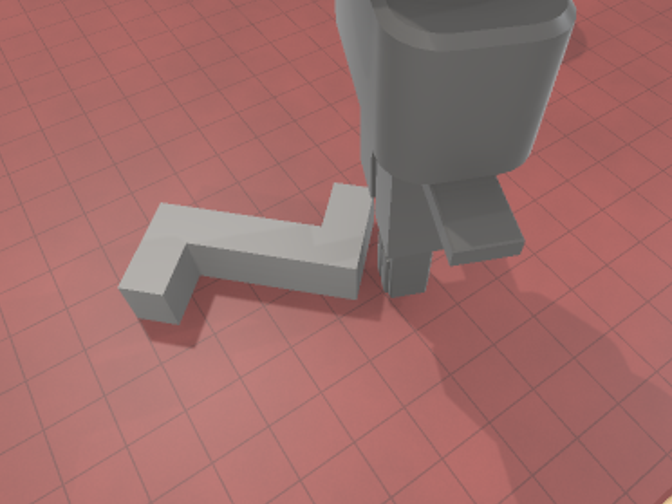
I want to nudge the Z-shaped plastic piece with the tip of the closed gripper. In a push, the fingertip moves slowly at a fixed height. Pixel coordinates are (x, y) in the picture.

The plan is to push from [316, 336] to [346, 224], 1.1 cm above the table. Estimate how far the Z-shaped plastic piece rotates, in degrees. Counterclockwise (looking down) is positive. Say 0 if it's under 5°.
37
